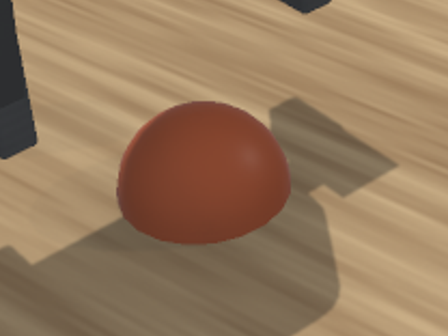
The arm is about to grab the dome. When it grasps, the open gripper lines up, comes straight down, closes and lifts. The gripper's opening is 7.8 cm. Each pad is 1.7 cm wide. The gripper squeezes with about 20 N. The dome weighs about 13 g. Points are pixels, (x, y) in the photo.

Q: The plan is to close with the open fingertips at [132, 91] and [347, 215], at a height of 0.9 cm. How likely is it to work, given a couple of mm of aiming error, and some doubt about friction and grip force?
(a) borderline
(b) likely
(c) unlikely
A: a
